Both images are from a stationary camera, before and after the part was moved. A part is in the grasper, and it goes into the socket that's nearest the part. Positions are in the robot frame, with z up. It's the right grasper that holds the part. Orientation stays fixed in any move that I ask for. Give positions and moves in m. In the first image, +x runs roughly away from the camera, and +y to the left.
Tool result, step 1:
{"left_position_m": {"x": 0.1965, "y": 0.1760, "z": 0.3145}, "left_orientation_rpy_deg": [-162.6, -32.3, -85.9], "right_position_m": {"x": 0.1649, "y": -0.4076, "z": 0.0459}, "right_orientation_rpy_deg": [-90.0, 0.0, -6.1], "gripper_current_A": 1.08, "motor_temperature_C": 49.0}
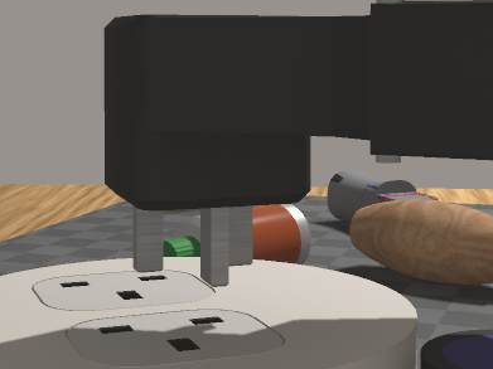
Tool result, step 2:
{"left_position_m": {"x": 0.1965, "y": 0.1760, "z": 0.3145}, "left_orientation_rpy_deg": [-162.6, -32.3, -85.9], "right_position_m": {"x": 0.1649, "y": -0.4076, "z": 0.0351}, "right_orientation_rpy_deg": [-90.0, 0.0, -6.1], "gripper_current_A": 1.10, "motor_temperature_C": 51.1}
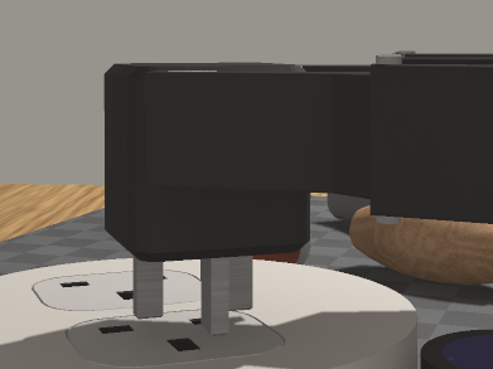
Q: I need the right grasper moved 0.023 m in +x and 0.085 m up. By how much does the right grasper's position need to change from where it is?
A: {"x": 0.0230, "y": 0.0000, "z": 0.0850}
